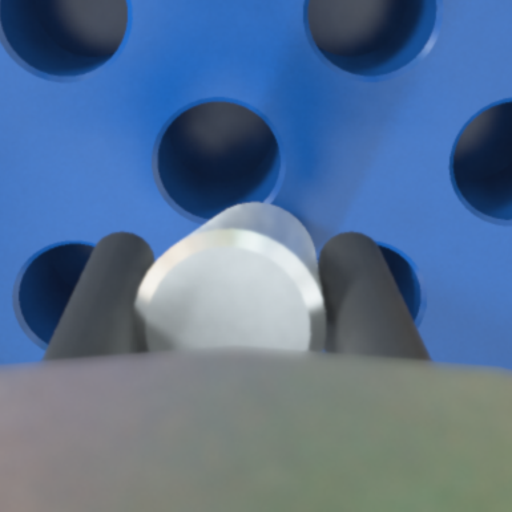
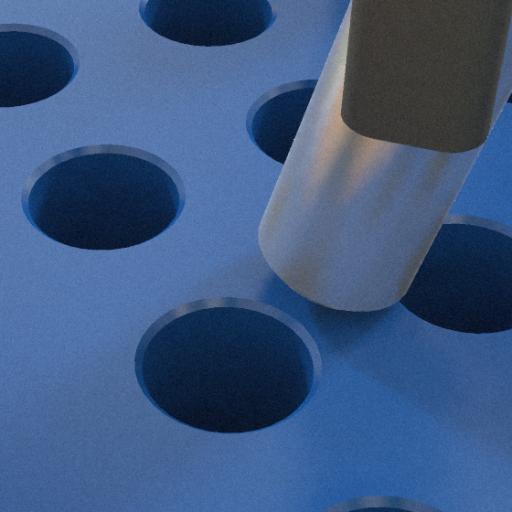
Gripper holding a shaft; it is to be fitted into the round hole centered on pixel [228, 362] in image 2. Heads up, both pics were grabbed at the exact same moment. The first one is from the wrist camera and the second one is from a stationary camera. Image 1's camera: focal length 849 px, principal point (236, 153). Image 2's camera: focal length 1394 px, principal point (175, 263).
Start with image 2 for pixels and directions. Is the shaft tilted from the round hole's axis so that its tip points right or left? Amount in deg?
15° left

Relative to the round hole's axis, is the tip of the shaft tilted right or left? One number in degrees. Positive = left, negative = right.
15

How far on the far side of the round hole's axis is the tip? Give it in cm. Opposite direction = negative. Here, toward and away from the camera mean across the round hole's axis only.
2.00

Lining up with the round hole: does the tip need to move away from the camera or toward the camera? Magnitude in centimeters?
2.00 cm toward
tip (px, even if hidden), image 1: (255, 261)
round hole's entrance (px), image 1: (362, 300)
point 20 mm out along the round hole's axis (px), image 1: (378, 344)
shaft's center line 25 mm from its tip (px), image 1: (248, 279)
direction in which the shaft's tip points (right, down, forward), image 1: [0.07, 0.00, 1.00]
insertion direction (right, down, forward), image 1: [0.00, -0.24, 0.97]
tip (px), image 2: (330, 262)
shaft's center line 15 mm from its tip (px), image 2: (364, 189)
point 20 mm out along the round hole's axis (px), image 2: (232, 259)
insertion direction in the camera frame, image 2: [0.00, 0.74, 0.68]
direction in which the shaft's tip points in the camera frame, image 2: [-0.26, 0.71, 0.66]
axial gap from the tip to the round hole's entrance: 0.28 cm
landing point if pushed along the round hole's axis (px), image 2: (329, 275)
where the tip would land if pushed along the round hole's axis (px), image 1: (255, 257)
